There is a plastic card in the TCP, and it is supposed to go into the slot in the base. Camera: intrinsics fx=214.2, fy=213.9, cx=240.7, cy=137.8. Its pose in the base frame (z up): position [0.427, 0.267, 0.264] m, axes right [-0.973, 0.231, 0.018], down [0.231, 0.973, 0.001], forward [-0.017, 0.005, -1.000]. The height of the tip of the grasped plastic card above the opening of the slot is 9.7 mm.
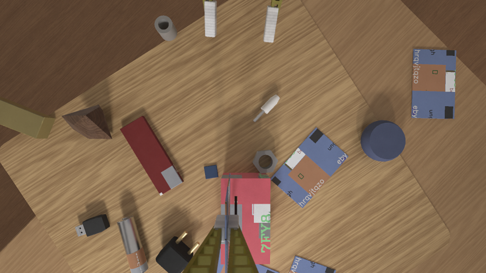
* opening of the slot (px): (235,222)
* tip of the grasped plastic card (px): (229,199)
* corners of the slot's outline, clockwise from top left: (234,196), (237,196), (236,248), (234,248)
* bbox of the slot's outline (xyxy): [234, 196, 237, 248]
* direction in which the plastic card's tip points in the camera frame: [-0.02, -0.04, 1.00]
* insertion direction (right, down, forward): [-0.02, 0.00, 1.00]
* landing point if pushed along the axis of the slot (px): (230,197)
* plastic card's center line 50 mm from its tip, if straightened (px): (227,218)

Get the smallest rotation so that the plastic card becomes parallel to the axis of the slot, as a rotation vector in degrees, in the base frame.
[2, 0, 0]

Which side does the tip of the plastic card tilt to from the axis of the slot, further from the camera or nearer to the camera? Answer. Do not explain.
nearer

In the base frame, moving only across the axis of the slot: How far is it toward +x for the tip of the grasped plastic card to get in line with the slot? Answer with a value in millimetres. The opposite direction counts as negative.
0

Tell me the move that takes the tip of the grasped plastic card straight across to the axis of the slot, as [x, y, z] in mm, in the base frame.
[0.4, 27.5, 0.0]

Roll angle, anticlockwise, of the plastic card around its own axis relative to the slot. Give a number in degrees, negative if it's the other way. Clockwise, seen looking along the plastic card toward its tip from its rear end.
0.0

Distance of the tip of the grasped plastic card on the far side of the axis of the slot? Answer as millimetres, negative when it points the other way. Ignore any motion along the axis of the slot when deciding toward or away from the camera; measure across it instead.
-26

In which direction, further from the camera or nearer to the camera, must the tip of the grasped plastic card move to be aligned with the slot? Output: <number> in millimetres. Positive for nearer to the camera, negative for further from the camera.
-26

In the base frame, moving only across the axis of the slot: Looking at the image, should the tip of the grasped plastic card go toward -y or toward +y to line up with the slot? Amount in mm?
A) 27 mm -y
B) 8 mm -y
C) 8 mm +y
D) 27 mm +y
D

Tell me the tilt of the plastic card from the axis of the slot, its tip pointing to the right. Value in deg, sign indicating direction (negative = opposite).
-0.5
